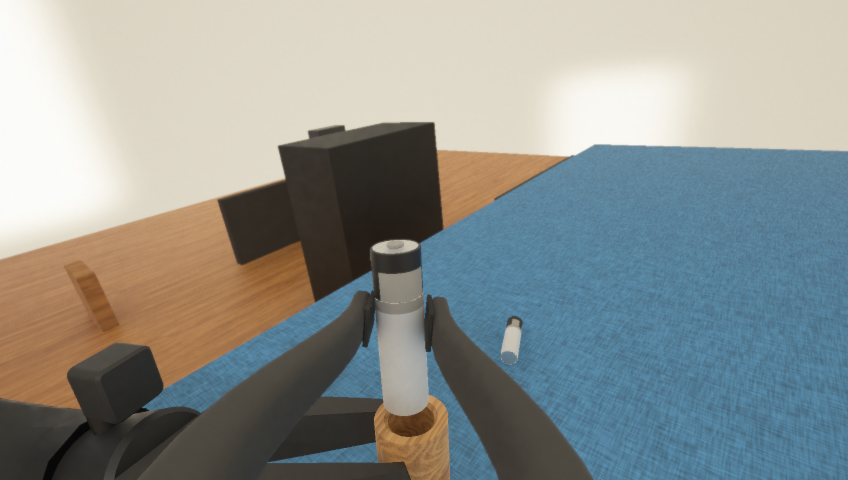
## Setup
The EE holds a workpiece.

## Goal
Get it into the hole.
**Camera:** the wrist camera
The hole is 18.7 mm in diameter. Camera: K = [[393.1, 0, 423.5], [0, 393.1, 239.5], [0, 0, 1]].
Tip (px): [406, 400]
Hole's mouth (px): [411, 416]
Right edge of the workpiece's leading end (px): [428, 398]
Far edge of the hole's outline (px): [409, 401]
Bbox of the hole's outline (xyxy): [387, 400, 434, 433]
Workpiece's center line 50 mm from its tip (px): [398, 285]
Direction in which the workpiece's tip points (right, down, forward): [0.05, 0.96, 0.27]
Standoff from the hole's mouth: 5.5 mm
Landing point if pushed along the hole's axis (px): [407, 412]
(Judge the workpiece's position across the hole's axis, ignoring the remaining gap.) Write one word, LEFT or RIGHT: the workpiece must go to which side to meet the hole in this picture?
RIGHT
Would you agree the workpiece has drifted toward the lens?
No
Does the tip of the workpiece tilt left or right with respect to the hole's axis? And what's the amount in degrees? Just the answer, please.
0°
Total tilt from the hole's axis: 0°
